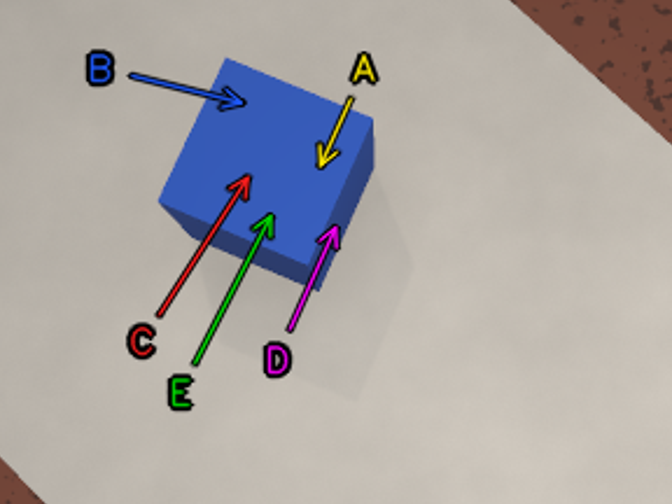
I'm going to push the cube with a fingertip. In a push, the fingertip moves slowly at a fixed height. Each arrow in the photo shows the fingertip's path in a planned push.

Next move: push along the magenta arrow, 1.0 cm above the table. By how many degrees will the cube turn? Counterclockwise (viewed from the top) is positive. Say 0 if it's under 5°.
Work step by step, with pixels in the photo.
The push goes from (289, 329) to (335, 227).
In the photo, it goes mostly up.
The center of mass is at (275, 182). Projected to the push's height, it's at (281, 196).
The push's line passes right of the center of mass.
Pushing up, right of the center of mass, turns it counterclockwise.
Answer: 42
